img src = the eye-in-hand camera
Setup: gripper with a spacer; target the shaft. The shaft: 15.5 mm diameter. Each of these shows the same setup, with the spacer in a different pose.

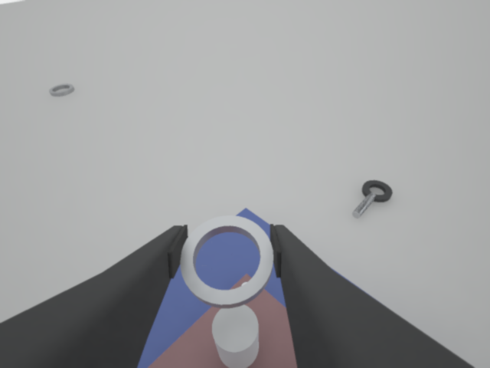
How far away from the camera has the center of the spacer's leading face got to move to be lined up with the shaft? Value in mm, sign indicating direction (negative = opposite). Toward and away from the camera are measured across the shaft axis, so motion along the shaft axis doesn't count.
-6.2

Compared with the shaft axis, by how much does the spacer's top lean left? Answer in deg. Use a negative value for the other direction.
2.1

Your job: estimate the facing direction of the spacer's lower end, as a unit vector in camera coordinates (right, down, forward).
[0.04, 0.61, 0.79]

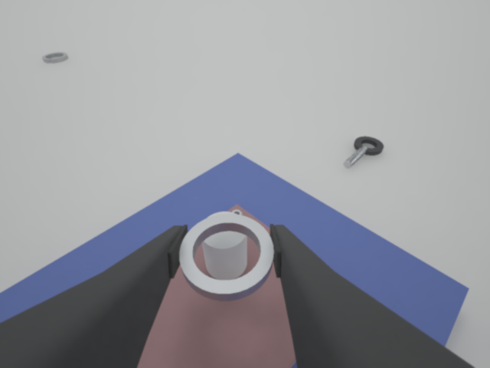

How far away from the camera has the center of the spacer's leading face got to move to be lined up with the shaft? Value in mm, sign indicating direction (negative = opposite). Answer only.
15.2

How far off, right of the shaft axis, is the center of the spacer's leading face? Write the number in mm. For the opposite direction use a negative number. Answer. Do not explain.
0.4

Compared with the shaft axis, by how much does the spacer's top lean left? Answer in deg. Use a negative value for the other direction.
0.0

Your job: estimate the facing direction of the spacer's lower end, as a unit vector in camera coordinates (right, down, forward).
[0.00, 0.74, 0.67]

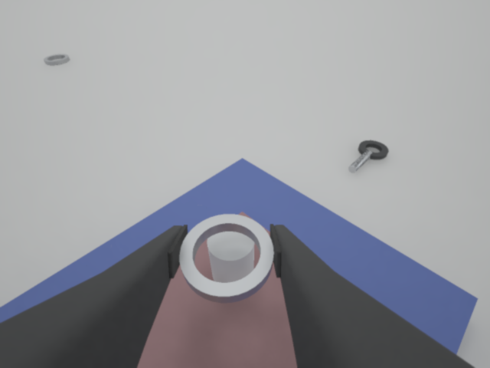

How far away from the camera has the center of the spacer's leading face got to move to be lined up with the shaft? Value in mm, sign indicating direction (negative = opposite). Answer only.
12.1

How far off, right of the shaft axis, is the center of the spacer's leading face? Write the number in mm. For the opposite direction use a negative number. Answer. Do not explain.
-1.4

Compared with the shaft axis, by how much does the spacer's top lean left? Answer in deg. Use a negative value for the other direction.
1.0

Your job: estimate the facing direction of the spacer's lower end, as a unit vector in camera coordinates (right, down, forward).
[0.02, 0.71, 0.70]

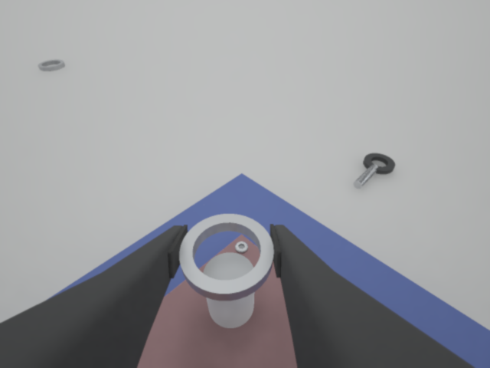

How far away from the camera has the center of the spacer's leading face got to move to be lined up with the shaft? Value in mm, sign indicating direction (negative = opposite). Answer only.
0.0

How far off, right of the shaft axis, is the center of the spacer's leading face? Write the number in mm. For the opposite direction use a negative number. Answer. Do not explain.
0.0

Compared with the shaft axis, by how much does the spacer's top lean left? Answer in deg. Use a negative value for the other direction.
0.0

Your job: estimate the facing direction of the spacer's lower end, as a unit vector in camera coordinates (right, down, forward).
[0.00, 0.74, 0.67]

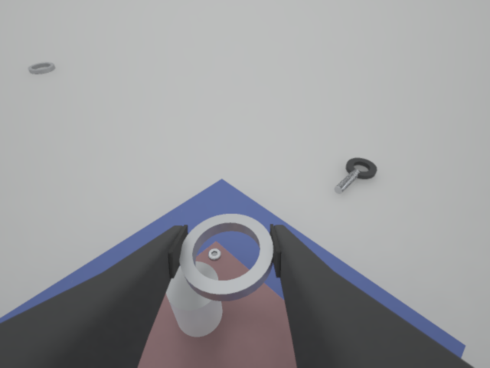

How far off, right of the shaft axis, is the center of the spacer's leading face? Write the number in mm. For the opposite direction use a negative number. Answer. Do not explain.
11.1

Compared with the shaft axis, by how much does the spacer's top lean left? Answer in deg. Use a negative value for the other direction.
5.0

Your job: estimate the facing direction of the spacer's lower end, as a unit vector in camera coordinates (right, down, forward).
[0.09, 0.74, 0.67]

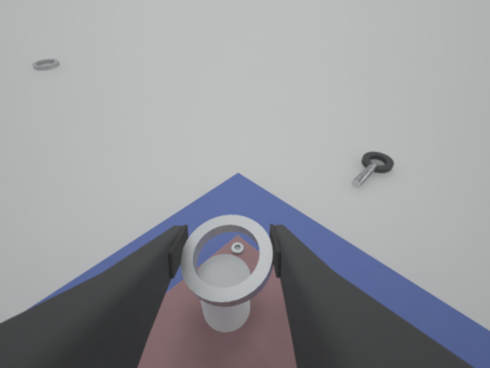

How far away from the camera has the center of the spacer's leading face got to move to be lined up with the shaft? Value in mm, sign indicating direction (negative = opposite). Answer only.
-1.6

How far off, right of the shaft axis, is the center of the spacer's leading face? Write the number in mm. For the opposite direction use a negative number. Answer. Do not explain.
1.9

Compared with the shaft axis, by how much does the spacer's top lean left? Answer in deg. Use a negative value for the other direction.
8.7

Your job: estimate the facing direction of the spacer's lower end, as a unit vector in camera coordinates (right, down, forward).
[0.14, 0.64, 0.75]

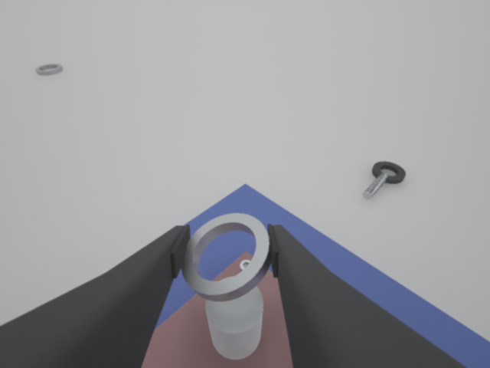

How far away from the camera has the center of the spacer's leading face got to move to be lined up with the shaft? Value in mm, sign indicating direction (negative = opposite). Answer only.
-9.3

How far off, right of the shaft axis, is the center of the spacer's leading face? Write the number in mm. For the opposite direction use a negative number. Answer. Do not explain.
-0.6

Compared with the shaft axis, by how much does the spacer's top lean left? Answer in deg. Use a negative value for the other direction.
18.1

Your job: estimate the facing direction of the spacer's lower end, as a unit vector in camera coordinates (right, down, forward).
[0.32, 0.71, 0.63]

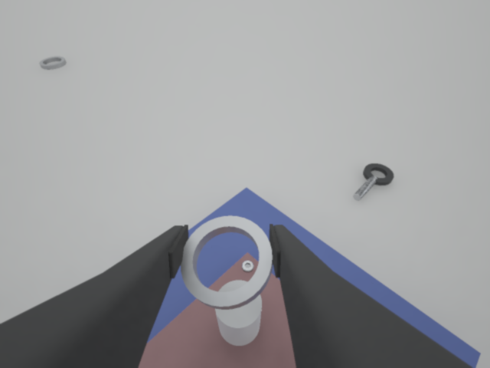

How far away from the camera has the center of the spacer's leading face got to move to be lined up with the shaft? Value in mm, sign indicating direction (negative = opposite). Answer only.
-2.9

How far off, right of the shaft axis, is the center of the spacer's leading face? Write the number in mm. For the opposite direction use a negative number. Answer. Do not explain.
-2.1

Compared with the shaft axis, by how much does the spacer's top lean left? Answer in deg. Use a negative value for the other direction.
8.2

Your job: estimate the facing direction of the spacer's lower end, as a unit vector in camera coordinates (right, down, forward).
[0.13, 0.57, 0.81]
